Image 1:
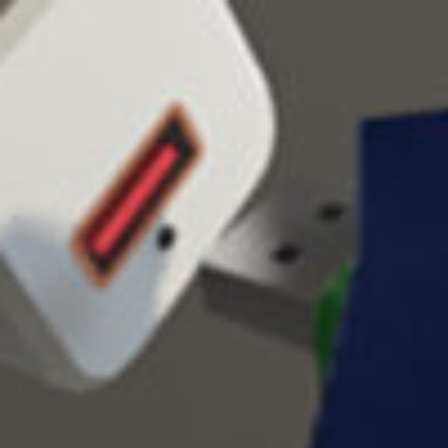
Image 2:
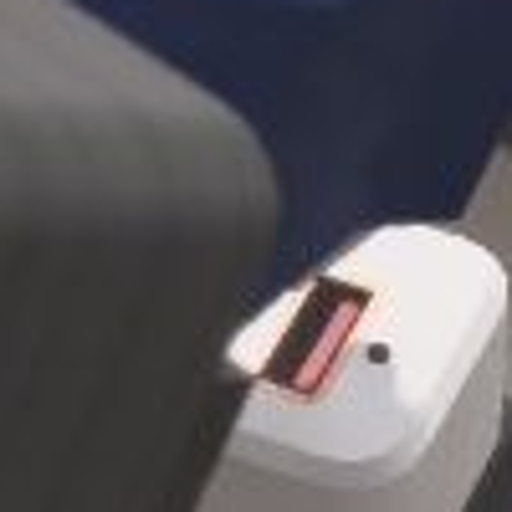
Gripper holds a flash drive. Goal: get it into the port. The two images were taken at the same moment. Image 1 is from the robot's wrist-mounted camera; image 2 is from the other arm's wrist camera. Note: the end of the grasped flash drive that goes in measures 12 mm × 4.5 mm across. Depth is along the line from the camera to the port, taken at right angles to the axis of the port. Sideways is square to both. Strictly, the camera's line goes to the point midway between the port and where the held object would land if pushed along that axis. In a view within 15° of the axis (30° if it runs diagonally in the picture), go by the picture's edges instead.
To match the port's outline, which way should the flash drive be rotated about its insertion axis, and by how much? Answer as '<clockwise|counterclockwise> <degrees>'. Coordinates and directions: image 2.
counterclockwise 19.0

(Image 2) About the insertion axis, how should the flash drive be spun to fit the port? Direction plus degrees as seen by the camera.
CCW 19.0°

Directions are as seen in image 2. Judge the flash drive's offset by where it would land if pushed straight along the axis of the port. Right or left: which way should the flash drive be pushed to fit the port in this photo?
It should be pushed to the left.

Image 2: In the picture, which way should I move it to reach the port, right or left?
left

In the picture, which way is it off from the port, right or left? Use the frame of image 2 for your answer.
right
